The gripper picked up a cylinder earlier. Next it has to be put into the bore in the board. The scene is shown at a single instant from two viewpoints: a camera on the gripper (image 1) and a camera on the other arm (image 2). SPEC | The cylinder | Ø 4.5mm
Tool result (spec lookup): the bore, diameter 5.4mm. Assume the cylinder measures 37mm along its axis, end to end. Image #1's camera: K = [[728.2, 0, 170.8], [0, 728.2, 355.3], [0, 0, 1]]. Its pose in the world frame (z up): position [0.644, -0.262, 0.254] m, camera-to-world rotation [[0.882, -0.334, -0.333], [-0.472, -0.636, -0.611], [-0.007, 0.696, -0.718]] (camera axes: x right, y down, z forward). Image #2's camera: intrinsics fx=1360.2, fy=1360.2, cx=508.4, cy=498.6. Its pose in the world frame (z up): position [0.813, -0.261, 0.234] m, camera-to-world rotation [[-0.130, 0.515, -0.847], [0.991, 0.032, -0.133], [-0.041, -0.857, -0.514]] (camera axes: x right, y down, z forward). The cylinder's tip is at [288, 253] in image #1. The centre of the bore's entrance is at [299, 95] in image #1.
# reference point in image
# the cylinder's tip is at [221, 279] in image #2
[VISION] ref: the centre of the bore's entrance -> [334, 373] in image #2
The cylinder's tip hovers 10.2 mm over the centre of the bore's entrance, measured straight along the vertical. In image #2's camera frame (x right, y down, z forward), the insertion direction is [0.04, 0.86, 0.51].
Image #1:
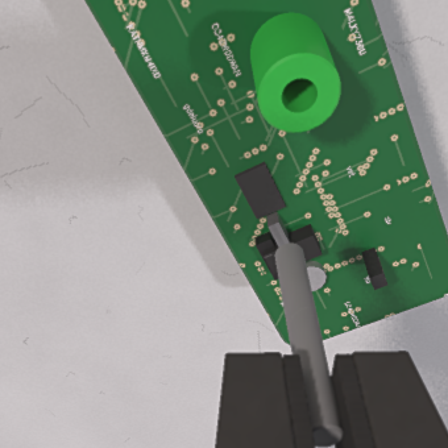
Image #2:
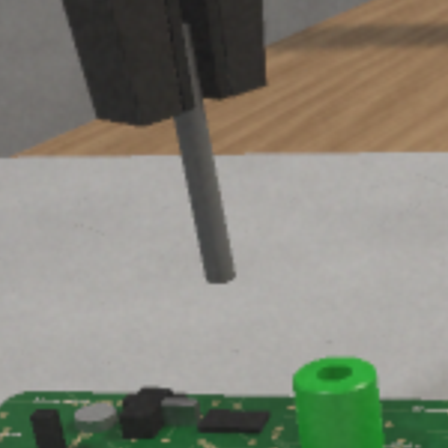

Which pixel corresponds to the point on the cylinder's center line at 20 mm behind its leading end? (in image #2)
[195, 148]
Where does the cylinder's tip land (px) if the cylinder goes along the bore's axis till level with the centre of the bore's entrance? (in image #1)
[282, 218]
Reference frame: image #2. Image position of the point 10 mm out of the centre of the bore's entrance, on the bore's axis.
[326, 309]
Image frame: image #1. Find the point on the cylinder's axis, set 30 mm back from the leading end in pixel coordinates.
[316, 393]
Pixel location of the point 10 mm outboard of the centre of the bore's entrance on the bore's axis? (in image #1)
[307, 126]
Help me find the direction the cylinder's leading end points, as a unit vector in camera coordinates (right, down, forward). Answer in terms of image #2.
[0.07, 0.86, 0.51]
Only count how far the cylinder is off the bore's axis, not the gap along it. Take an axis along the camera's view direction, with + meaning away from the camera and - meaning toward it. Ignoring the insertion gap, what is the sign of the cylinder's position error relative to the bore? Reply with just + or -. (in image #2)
+
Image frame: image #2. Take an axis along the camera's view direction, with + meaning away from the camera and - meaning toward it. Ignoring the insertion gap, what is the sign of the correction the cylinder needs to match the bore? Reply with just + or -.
-
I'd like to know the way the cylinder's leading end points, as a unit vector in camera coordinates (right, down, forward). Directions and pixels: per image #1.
[-0.01, -0.72, 0.70]
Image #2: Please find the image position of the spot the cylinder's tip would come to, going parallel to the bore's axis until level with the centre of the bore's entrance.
[231, 341]
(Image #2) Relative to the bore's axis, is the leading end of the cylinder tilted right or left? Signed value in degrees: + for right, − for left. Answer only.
2
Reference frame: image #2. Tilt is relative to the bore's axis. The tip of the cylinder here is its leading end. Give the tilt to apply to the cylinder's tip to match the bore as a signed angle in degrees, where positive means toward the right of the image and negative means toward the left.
-2°
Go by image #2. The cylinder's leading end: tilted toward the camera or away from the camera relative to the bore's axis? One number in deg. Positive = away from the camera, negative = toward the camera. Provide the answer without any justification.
-1
